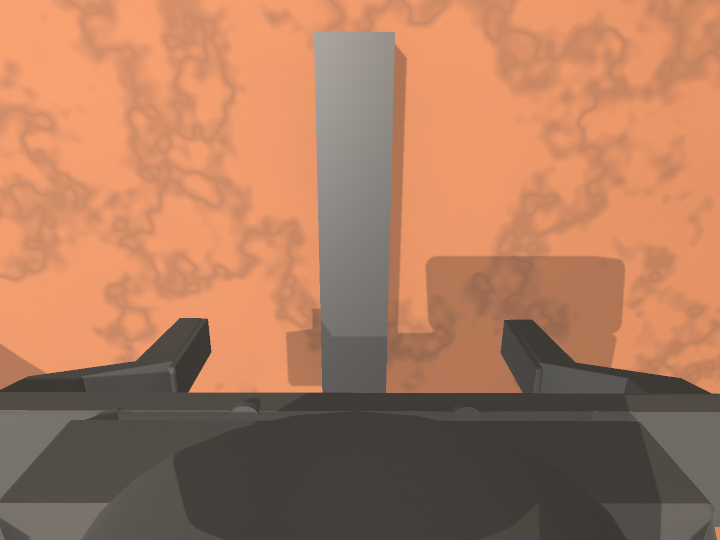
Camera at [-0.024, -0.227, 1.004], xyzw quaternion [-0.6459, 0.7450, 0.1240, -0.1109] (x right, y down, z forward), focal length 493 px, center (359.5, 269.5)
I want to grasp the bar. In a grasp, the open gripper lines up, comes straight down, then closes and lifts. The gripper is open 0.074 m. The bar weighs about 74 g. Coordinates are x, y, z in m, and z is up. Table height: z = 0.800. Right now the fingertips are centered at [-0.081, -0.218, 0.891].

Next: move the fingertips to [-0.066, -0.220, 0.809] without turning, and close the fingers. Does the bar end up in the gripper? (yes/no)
yes

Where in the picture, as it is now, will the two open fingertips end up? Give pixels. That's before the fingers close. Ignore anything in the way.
[262, 208] and [447, 209]

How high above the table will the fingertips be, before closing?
0.009 m
